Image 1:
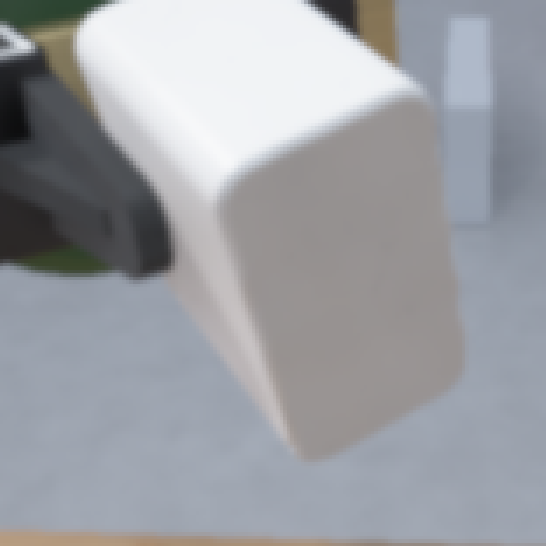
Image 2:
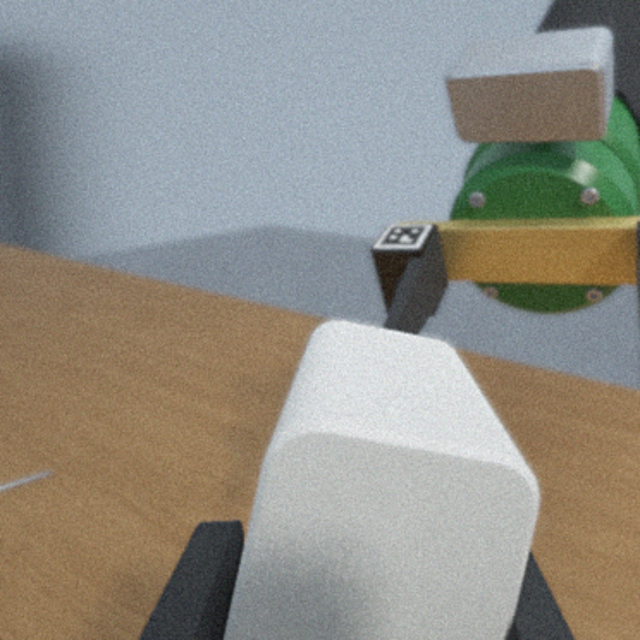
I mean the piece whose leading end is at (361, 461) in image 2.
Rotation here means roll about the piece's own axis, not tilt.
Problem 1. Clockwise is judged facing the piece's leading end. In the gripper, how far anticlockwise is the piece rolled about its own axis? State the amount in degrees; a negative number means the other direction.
12

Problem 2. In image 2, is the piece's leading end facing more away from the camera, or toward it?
away

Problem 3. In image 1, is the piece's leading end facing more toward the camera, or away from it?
toward

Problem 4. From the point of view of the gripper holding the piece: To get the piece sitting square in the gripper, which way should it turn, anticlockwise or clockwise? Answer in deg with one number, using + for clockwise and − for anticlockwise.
-12

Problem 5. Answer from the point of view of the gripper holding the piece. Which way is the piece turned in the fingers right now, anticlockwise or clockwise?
clockwise

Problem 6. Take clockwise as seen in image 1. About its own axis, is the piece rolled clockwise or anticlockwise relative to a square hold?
anticlockwise
